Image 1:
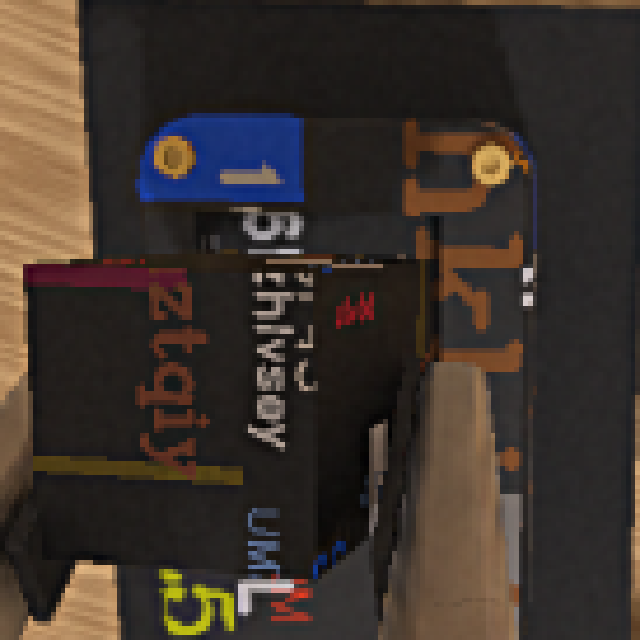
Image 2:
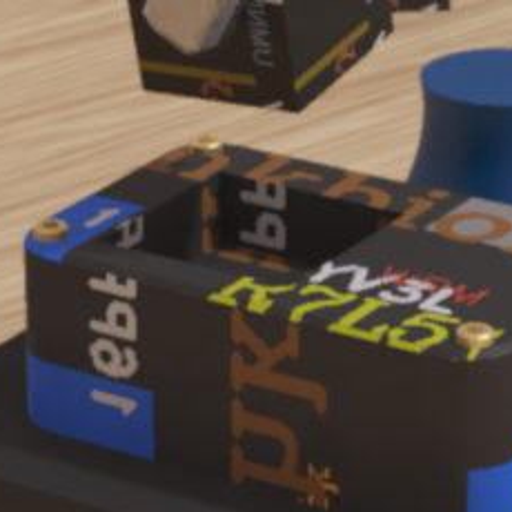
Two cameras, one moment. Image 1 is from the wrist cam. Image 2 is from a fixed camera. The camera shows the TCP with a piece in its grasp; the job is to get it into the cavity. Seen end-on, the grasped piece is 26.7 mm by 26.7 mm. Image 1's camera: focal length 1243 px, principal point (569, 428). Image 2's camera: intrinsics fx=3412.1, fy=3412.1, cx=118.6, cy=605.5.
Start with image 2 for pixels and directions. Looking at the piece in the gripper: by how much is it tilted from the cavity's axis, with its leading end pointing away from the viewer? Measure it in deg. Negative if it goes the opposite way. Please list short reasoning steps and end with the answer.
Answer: If it were straight, the piece would be seen about 71° from end-on
It's seen about 65° from end-on
Its rear end leans 71 - 65 = 6° toward the viewer, so its leading end points away from the viewer
Answer: 6

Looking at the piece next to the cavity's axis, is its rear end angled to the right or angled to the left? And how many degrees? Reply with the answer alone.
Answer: 8° left

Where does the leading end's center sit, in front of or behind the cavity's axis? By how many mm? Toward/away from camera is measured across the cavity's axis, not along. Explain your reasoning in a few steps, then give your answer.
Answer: Image 2: leading end at (268, 61), cavity at (252, 227)
Image 1: leading end at (320, 369), cavity at (320, 336)
Let g be the gap along the axis, d the offset away from image 2's camera, and s the offset to the right in image 2
s ≈ 2.3 mm
In image 2 it looks 23.7 mm out along the axis: 0.93 g + 0.37 d = 23.7
In image 1 it looks 2.6 mm out along the axis: 0.25 g - 0.96 d + 0.15 s = 2.6
Solving: g = 23.9 mm, d = 3.9 mm
Answer: 3.9 mm behind
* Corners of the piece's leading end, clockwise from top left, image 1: (210, 250), (432, 258), (430, 488), (216, 475)
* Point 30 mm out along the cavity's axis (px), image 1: (270, 380)
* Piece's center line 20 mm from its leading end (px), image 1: (251, 394)
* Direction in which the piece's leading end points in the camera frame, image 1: [0.16, -0.17, 0.97]
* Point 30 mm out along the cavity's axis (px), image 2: (253, 30)
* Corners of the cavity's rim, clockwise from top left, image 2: (96, 240), (219, 171), (406, 213), (288, 287)
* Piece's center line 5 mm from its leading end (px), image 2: (264, 30)
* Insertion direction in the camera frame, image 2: [0.02, 0.88, 0.47]
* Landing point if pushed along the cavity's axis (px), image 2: (268, 217)
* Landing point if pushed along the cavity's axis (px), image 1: (354, 336)
